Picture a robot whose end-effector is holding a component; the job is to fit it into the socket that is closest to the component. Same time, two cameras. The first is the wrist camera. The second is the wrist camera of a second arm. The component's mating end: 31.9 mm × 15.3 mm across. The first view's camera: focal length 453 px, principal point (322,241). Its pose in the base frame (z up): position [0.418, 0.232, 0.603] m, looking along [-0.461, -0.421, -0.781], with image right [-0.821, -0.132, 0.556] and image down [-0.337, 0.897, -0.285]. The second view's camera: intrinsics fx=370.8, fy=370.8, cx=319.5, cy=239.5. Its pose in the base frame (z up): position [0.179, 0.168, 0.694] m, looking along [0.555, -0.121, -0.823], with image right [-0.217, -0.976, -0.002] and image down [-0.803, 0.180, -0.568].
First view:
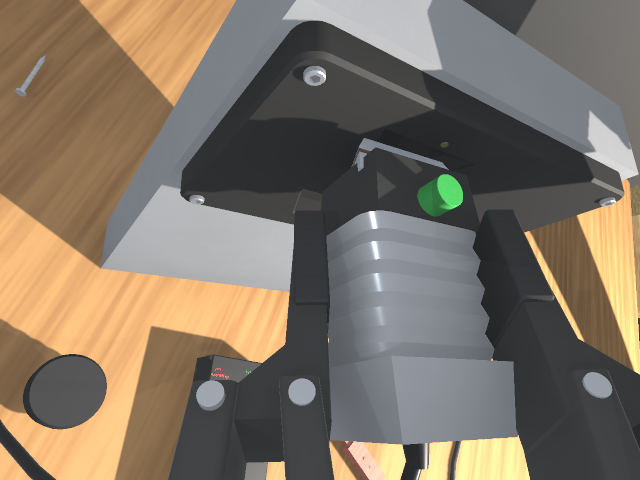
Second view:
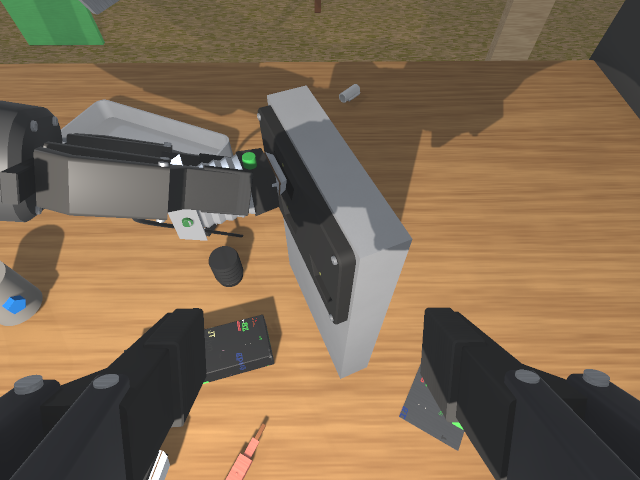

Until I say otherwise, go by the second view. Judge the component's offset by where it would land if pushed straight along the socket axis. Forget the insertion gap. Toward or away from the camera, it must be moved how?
Toward the camera
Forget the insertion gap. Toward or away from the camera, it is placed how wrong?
Too far away from the camera
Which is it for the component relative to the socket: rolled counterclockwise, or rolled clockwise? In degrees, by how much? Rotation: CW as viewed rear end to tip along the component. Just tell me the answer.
Counterclockwise, 4°
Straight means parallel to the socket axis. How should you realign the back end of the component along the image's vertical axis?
Tilt it down
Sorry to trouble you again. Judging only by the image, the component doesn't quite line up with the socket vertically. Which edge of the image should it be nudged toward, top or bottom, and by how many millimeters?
Bottom, 3.4 mm
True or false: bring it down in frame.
True
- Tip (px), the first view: (390,161)
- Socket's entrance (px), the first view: (411,163)
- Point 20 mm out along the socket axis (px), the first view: (418,229)
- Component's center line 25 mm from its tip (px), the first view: (398,245)
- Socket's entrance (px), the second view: (284,179)
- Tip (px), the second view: (280,174)
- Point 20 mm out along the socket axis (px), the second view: (254,188)
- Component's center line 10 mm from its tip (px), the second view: (265,178)
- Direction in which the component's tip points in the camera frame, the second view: [0.93, -0.30, 0.24]
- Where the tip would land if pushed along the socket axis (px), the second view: (281,174)
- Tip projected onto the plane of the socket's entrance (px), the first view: (390,160)
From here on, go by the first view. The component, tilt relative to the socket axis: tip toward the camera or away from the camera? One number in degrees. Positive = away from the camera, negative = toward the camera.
2
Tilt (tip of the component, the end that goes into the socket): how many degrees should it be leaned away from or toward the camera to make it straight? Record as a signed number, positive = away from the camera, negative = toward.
-2°
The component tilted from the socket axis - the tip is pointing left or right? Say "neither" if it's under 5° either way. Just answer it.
neither
